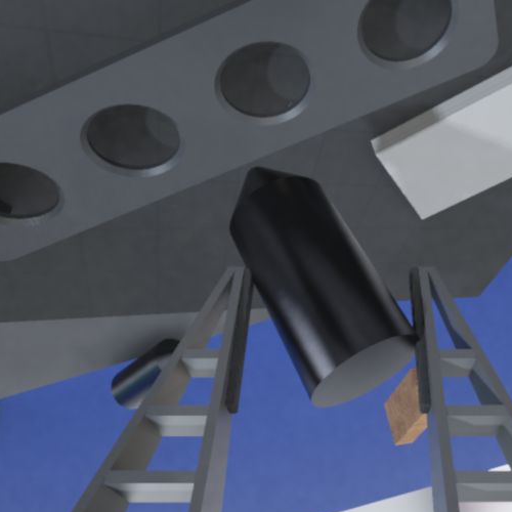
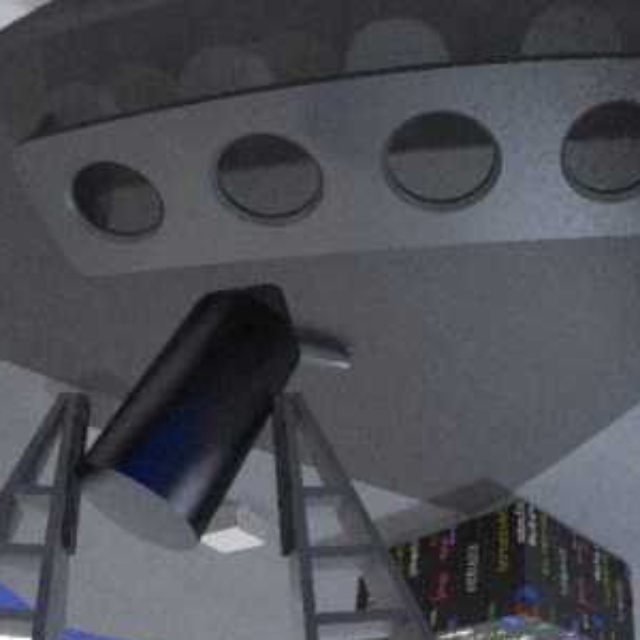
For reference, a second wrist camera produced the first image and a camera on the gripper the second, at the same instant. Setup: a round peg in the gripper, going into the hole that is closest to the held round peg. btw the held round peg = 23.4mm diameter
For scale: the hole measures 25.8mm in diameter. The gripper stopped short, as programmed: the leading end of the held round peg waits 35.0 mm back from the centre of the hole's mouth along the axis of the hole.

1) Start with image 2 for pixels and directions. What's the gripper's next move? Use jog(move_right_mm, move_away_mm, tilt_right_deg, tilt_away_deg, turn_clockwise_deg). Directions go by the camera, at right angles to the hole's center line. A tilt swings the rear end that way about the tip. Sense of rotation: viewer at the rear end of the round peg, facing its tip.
jog(-7.0, -1.5, 15, 0, 0)
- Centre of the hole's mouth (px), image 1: (266, 86)
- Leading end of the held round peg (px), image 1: (255, 173)
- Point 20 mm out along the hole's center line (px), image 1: (276, 133)
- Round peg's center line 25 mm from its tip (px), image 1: (298, 250)
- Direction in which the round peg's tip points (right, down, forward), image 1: [-0.47, -0.71, 0.52]
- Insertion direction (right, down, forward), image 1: [-0.22, -0.77, 0.59]
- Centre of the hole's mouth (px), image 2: (265, 182)
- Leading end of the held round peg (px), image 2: (273, 292)
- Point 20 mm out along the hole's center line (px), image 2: (253, 233)
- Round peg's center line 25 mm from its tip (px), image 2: (219, 376)
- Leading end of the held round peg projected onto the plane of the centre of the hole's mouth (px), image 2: (292, 192)
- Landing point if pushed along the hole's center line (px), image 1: (241, 83)
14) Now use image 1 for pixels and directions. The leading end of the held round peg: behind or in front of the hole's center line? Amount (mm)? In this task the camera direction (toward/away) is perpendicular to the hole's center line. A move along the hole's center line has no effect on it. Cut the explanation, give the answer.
2.1 mm in front
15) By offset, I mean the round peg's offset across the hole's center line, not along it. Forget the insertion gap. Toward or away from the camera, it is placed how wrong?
Too much toward the camera
